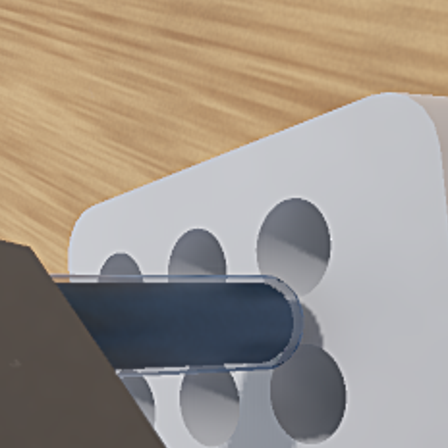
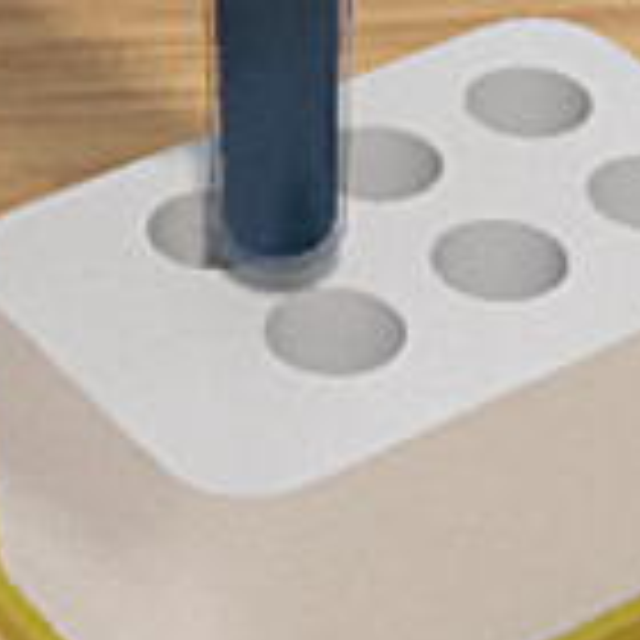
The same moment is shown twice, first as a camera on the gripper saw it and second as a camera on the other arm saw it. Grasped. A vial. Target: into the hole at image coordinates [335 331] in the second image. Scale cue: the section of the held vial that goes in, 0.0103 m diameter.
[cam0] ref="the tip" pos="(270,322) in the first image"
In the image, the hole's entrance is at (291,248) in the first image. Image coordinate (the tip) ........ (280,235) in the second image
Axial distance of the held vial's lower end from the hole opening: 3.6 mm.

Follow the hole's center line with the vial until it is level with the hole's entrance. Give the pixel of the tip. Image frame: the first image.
(295,321)

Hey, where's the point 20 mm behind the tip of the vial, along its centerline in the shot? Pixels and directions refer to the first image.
(124,326)

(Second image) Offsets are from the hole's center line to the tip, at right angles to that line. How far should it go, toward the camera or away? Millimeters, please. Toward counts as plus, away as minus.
+7 mm

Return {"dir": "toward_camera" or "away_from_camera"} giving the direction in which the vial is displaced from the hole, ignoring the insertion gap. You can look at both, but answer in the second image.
{"dir": "away_from_camera"}

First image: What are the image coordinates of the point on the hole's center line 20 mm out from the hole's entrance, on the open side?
(143,249)

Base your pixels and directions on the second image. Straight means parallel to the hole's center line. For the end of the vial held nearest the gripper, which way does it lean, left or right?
left

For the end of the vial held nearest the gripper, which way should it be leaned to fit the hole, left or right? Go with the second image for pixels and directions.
right

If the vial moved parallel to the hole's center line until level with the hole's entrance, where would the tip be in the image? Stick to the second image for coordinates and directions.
(279,276)

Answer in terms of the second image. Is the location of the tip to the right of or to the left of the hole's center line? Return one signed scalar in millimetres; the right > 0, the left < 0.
-4

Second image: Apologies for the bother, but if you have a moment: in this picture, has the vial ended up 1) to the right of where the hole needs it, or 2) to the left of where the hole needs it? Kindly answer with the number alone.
2

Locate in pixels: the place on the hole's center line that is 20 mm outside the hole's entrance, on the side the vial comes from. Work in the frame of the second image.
(348,80)
